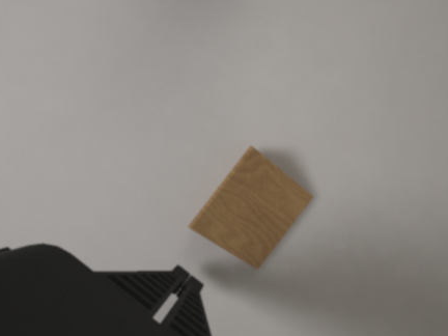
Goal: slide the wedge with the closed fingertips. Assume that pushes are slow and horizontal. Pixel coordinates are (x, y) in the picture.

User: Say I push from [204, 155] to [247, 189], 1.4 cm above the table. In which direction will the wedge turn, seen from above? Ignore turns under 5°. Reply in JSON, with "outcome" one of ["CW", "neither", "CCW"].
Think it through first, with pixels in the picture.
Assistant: In the picture, it goes mostly right.
The center of mass is at [246, 203].
The push's line passes above the center of mass.
Pushing right, above the center of mass, turns it clockwise.
Answer: {"outcome": "CW"}
